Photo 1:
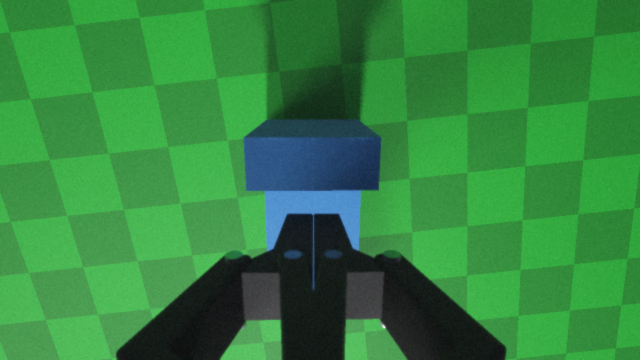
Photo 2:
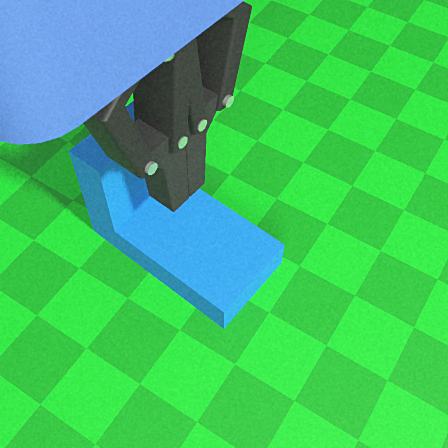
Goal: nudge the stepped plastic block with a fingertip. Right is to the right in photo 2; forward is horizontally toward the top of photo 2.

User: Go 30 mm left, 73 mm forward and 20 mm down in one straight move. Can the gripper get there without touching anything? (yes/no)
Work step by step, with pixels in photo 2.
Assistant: Path of the gripper's tip: (177, 188) to (126, 97)
Height above the table: 41 mm to 21 mm
After 16 mm, a finger hits the stepped plastic block at (139, 172).
Answer: no
